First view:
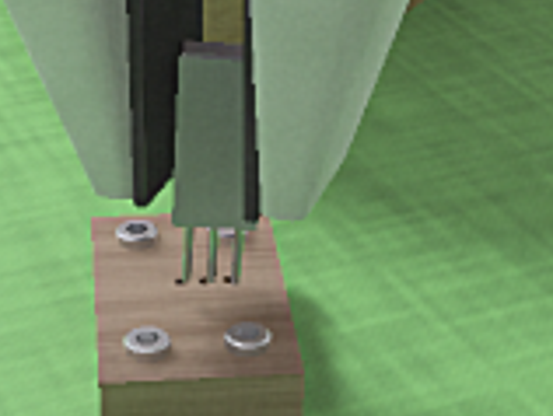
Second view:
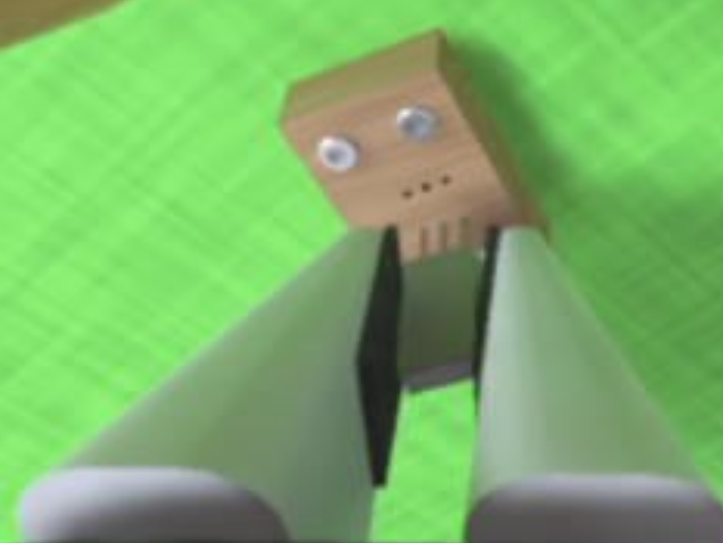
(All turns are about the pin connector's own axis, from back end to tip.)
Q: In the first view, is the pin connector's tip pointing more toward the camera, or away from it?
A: Away

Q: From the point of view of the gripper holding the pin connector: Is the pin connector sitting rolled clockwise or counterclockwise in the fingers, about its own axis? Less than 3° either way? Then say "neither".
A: Counterclockwise

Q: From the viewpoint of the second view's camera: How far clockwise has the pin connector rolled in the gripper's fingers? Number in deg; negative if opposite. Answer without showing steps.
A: -17
